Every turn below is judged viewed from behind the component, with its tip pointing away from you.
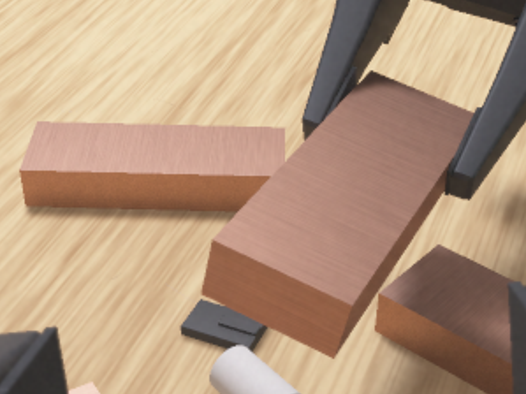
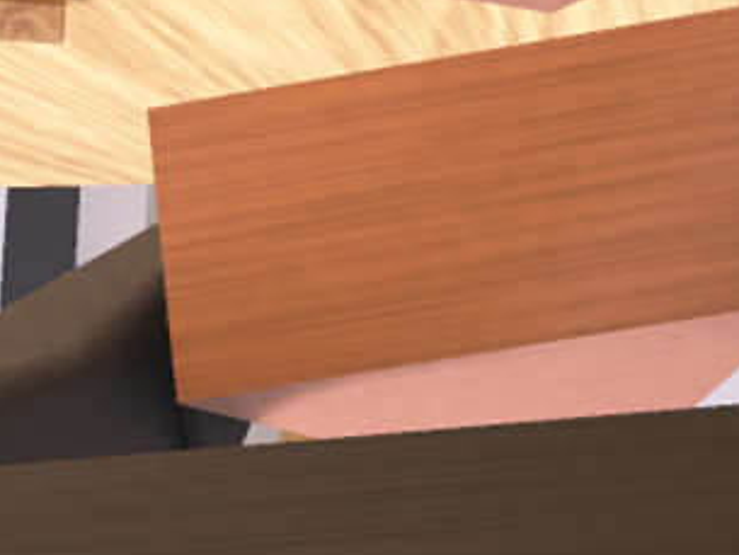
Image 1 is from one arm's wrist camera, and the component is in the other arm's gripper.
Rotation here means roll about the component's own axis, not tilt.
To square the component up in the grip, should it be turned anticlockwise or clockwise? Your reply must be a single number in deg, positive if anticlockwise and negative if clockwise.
-4
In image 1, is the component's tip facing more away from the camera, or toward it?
Toward
